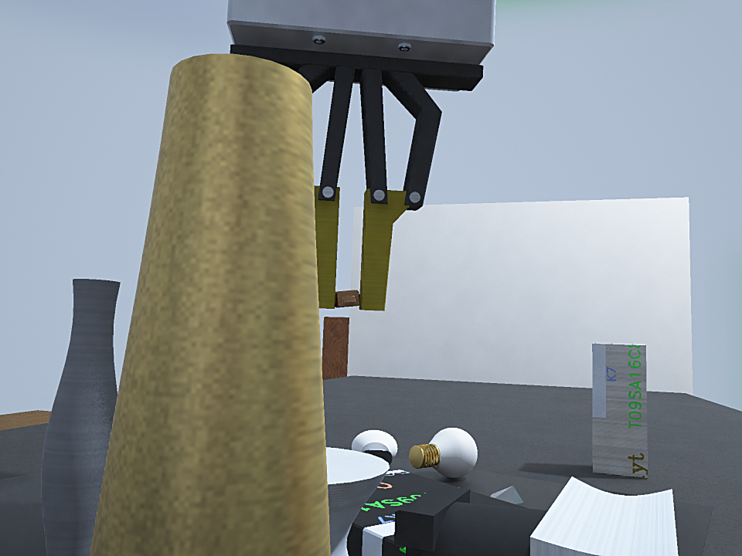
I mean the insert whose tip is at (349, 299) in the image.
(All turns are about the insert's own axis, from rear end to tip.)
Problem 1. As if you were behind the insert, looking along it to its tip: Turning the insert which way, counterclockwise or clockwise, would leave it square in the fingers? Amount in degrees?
Counterclockwise, 7°
